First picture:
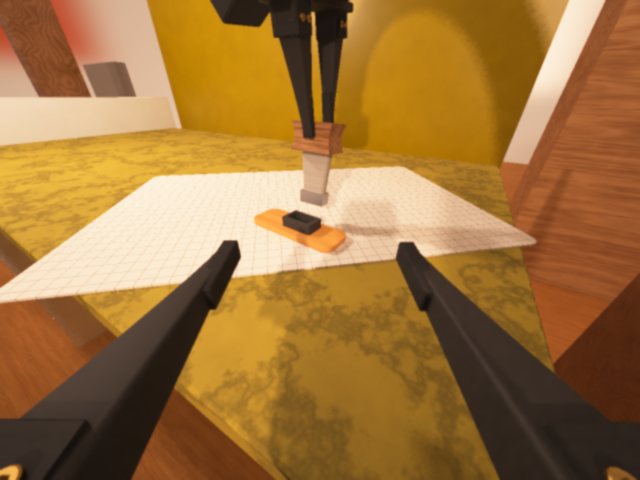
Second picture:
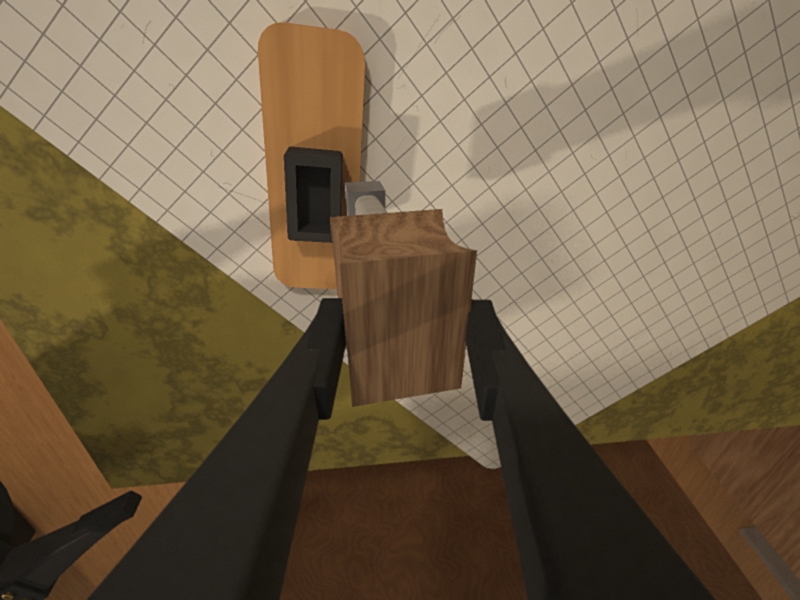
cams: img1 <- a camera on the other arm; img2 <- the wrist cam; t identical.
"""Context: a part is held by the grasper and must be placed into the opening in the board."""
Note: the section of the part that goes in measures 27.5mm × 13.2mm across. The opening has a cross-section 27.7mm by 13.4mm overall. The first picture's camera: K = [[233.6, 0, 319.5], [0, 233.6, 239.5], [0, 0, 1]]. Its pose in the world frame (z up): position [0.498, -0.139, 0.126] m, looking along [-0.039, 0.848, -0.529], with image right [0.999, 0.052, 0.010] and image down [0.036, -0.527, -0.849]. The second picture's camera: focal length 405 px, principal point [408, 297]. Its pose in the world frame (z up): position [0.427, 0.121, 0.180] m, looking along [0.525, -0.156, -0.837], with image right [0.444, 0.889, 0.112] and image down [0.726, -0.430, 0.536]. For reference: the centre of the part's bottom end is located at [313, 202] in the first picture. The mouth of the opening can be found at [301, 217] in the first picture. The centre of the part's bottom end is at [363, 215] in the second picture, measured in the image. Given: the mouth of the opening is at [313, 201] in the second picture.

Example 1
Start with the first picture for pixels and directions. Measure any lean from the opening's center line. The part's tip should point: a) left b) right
b
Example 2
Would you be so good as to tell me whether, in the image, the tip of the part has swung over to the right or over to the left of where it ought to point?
It has swung 4° over to the left.
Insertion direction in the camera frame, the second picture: [-0.11, -0.54, 0.84]
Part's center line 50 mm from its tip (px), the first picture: [317, 153]
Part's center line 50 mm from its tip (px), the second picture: [387, 278]
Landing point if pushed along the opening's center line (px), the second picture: [363, 206]
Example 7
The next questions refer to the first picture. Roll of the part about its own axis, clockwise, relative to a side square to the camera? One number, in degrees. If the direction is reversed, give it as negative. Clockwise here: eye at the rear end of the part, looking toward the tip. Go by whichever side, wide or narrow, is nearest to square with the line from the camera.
30
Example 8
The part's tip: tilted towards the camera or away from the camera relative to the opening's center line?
Towards
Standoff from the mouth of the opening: 9.9 mm
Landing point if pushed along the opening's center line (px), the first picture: [313, 211]
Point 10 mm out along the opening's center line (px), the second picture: [311, 209]
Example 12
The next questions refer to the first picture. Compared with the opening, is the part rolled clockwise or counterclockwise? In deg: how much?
Counterclockwise, 6 degrees
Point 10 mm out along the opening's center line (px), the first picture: [301, 208]
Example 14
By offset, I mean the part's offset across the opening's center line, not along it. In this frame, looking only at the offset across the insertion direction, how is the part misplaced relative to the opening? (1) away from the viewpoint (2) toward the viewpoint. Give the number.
1
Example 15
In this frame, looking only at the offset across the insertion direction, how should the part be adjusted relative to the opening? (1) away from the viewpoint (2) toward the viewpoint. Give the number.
2
